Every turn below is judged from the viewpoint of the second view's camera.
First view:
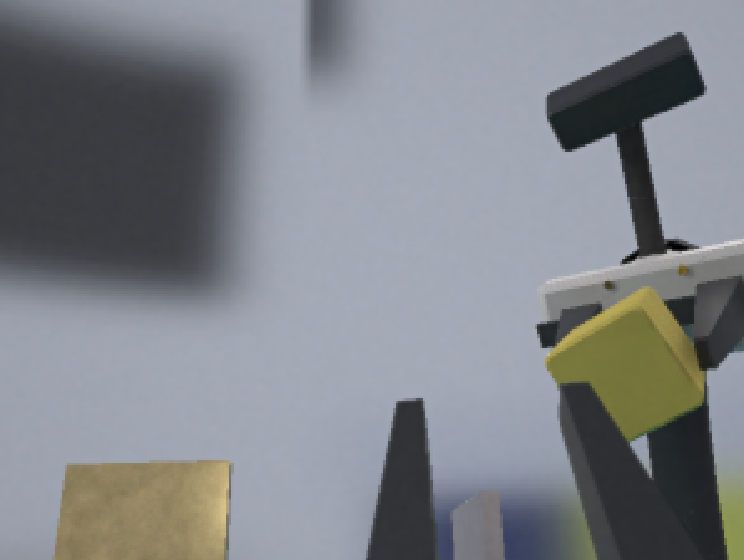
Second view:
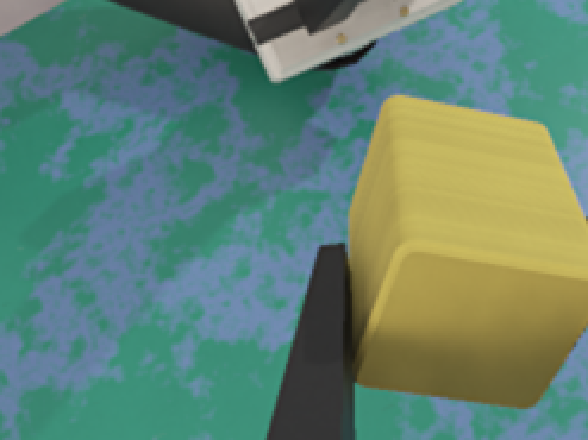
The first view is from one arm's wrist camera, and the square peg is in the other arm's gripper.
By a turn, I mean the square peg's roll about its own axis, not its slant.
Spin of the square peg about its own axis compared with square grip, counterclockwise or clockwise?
Clockwise
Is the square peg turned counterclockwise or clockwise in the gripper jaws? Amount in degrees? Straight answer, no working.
21.0° clockwise
